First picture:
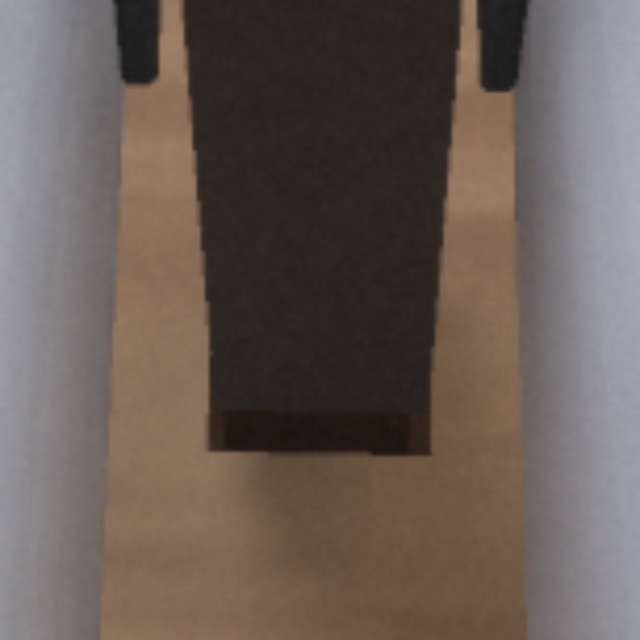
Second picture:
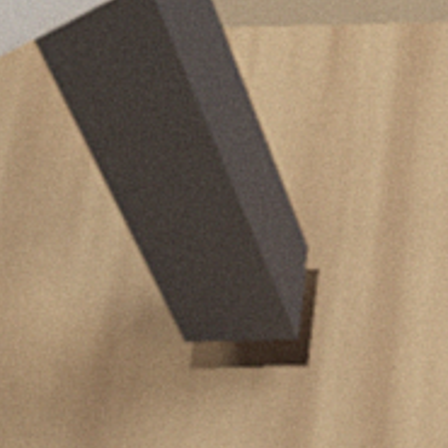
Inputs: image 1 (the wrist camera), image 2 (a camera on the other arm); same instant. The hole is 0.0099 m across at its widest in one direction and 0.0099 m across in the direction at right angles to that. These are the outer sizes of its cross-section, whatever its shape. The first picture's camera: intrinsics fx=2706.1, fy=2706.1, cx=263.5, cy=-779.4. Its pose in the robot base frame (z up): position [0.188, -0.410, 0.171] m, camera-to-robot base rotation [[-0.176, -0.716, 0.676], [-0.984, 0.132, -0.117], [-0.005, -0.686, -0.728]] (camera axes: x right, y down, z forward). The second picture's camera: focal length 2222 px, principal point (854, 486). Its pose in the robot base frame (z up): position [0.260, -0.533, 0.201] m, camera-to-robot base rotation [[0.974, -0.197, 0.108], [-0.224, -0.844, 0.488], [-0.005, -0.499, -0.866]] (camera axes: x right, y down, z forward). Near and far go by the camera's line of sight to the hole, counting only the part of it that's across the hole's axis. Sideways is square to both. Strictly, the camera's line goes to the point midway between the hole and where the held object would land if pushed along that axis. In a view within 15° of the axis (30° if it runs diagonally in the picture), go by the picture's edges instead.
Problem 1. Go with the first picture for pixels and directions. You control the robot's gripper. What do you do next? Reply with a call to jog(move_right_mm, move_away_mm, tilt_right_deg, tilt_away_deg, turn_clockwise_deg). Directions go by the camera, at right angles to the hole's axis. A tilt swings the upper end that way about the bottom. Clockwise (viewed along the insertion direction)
jog(-0.1, -0.2, 1, 1, 0)
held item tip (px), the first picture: (322, 304)
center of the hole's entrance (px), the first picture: (320, 340)
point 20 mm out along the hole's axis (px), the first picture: (325, 145)
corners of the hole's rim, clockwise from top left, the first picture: (214, 230), (427, 234), (431, 456), (206, 451)
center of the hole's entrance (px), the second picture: (255, 318)
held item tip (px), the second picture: (247, 294)
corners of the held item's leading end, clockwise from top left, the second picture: (198, 251), (308, 247), (297, 338), (184, 342)
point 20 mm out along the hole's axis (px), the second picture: (191, 168)
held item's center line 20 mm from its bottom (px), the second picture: (178, 137)
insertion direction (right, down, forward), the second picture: [0.00, 0.50, 0.87]
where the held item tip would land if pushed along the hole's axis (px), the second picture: (257, 318)
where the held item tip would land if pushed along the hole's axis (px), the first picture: (321, 335)
